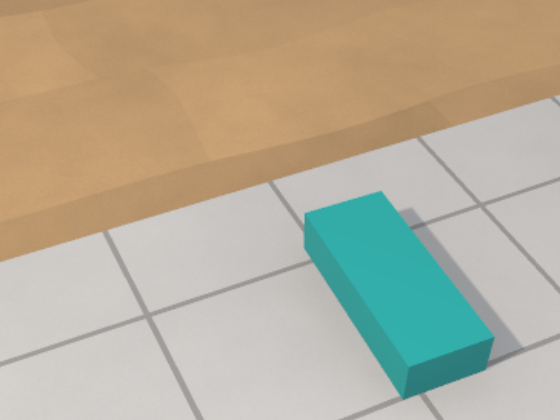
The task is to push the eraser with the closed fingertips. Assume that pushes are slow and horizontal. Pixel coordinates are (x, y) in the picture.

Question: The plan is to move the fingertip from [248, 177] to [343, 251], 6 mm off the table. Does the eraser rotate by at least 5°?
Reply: No.
